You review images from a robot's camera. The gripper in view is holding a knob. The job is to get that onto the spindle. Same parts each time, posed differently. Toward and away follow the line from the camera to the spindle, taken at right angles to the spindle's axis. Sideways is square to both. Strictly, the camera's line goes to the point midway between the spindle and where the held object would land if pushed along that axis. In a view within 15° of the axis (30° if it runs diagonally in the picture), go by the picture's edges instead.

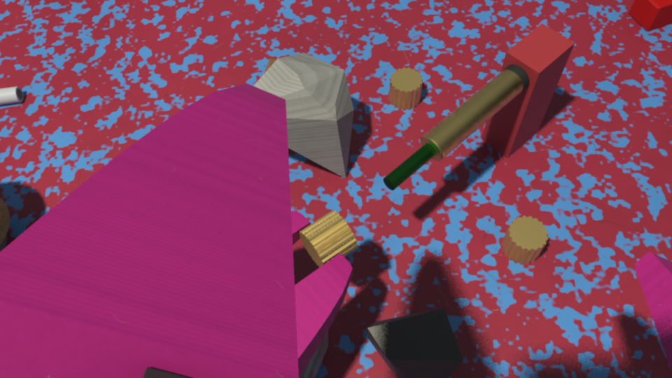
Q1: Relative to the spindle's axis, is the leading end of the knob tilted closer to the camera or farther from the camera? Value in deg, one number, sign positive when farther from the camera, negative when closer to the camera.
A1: -3
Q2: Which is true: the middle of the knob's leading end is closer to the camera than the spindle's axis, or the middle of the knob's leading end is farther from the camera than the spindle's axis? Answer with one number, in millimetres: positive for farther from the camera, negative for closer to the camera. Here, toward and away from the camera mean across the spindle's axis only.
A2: 3.5
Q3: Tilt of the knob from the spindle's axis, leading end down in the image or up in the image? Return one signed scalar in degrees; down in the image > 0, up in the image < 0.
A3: 6
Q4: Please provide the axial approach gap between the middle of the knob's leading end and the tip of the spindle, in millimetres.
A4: 27.2 mm

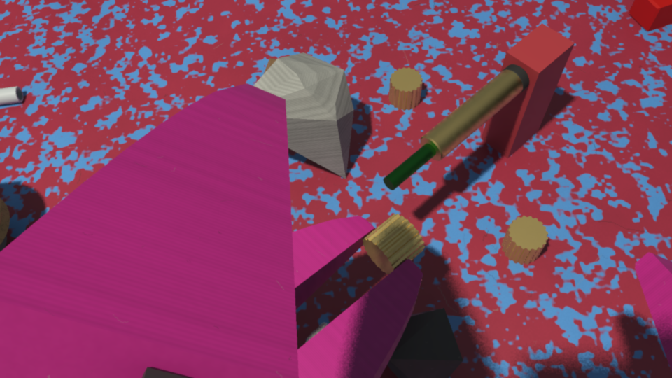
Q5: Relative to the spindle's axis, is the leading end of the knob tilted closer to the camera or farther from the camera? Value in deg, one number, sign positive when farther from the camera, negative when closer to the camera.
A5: -1
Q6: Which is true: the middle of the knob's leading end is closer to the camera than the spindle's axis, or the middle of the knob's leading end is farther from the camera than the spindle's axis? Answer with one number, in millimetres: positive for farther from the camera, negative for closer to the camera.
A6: -7.8
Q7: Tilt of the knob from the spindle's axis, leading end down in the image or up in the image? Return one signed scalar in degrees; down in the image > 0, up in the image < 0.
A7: 1
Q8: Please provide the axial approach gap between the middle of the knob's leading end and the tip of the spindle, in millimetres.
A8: 10.9 mm

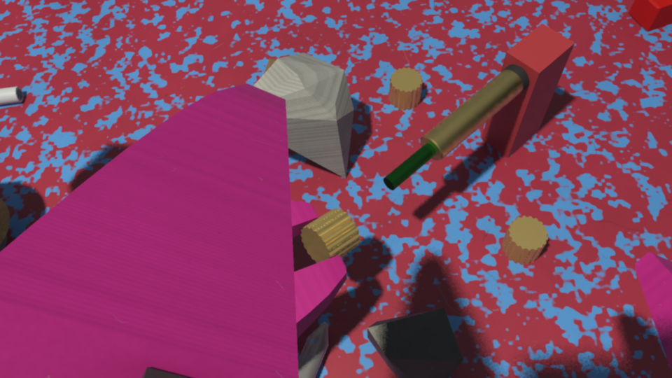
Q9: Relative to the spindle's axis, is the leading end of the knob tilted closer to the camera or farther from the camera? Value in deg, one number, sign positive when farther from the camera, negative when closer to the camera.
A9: 12
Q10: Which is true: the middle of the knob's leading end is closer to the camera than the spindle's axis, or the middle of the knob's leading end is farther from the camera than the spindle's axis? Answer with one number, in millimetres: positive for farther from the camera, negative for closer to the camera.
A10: 6.1
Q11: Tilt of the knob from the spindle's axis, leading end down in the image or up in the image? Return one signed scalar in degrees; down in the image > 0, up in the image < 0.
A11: 6
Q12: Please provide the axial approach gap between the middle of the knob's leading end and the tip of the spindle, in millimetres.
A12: 25.7 mm

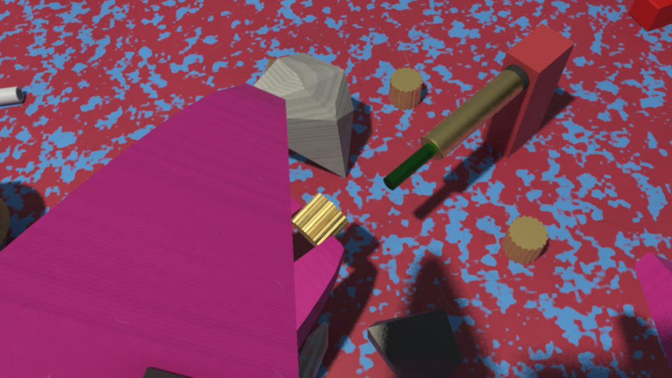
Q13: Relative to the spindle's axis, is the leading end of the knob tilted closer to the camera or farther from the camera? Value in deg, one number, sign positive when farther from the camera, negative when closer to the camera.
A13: -9
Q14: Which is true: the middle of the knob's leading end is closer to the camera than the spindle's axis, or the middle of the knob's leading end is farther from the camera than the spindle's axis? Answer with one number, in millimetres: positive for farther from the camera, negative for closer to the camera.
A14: 9.8
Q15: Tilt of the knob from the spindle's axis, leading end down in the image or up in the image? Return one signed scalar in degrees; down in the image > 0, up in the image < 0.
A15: -6
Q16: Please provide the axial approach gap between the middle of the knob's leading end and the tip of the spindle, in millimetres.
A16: 23.1 mm

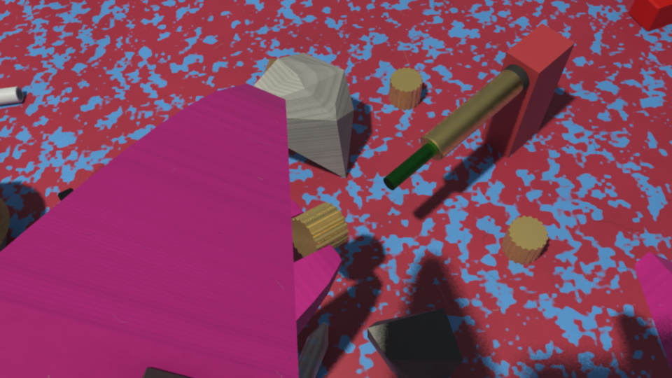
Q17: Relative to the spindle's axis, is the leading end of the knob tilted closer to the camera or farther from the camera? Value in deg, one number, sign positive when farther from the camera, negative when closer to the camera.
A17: 14
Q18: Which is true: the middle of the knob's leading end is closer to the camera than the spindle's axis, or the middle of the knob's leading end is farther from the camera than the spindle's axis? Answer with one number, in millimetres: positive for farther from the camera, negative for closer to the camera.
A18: 2.5
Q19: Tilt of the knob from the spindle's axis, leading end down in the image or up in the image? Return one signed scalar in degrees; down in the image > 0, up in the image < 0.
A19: 10
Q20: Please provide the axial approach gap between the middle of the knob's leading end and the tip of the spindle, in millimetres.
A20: 29.2 mm

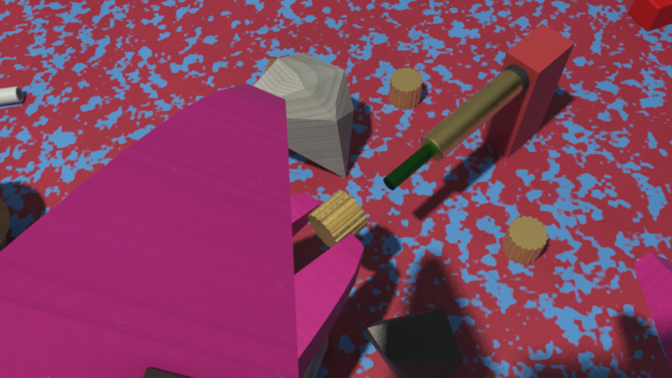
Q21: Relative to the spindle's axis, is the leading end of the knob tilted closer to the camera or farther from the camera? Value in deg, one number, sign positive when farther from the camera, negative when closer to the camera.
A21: 0
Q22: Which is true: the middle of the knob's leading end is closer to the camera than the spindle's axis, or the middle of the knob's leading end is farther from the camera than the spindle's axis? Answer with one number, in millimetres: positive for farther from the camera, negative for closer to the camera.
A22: 0.5
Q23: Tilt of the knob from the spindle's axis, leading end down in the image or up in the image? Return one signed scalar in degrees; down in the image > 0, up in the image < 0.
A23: 0
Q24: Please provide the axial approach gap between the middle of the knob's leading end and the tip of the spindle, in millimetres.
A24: 19.5 mm

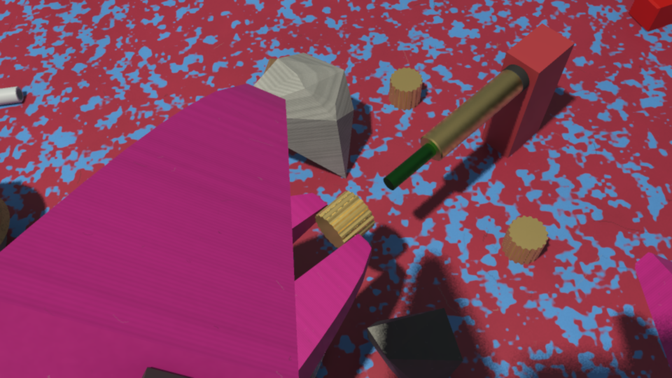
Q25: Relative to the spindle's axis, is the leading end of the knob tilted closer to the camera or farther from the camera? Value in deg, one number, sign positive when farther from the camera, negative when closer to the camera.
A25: 0
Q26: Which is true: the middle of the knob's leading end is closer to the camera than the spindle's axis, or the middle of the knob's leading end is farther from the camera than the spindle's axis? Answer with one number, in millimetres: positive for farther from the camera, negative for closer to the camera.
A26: 0.0
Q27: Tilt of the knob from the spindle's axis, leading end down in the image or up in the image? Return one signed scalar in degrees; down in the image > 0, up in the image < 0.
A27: 0
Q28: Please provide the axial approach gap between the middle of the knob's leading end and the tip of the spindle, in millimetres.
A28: 17.4 mm

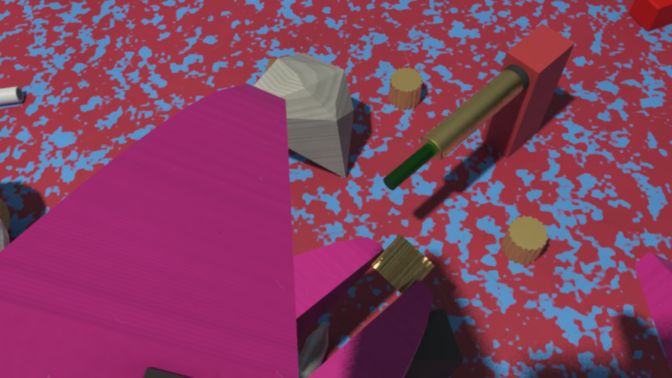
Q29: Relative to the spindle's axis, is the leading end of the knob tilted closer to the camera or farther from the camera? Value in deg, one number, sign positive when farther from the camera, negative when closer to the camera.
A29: -19
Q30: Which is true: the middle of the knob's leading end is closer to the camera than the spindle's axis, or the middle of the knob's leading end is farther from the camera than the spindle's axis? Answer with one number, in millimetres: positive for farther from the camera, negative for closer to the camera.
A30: -9.6
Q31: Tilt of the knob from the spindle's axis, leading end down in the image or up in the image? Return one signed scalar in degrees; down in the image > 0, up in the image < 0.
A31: -6
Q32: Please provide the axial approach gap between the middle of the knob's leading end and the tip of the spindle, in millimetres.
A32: 14.0 mm
